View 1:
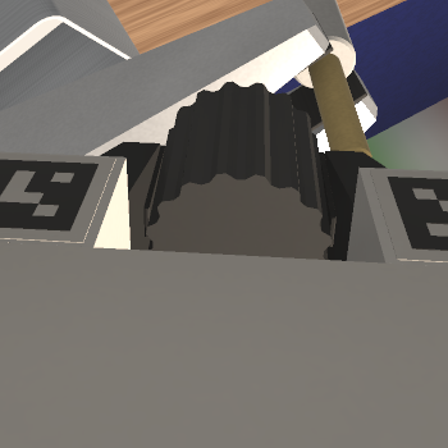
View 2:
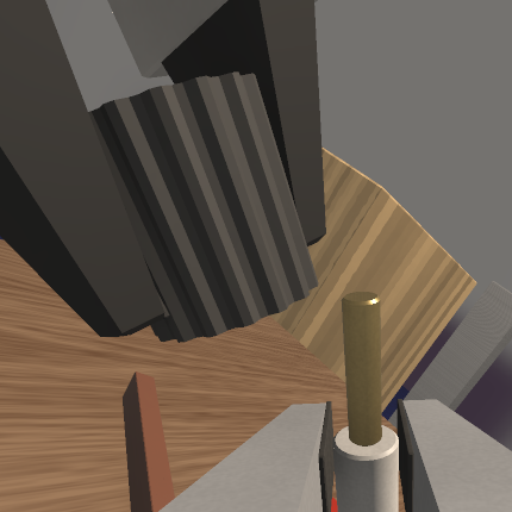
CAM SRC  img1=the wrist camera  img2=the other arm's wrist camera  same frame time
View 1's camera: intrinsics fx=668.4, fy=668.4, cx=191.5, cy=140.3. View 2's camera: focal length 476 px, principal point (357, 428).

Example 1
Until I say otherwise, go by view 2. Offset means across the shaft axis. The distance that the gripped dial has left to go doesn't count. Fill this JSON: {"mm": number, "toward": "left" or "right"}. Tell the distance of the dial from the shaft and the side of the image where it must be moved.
{"mm": 18.4, "toward": "right"}
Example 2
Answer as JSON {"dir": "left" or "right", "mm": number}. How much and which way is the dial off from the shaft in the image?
{"dir": "left", "mm": 18.4}
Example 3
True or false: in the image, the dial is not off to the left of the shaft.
False
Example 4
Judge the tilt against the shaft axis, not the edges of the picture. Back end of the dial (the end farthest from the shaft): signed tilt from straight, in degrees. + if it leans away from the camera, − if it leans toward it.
3°
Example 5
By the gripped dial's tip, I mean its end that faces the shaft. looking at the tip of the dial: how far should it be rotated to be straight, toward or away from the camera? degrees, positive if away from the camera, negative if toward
+3°
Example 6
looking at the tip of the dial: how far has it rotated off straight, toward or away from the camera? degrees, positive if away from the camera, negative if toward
-3°
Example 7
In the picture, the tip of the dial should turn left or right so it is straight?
left
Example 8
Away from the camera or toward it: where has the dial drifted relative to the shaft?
Toward it
